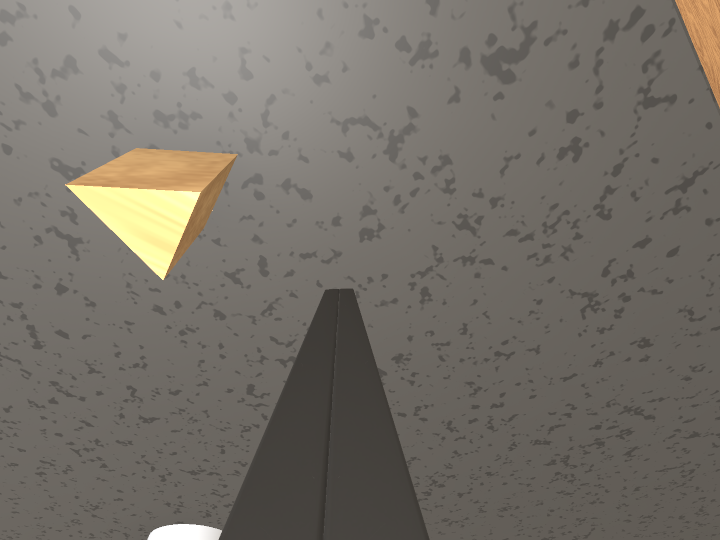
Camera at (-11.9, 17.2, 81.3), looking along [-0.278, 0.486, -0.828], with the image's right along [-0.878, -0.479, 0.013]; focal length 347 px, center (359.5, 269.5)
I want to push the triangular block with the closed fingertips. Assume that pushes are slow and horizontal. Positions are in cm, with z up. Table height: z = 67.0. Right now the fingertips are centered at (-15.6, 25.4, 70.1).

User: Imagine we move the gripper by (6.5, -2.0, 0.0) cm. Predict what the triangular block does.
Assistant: It slides, and turns counterclockwise by about 35° (seen from above).

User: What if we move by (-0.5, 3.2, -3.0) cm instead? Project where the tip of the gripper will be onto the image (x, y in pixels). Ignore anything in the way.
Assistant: (323, 308)
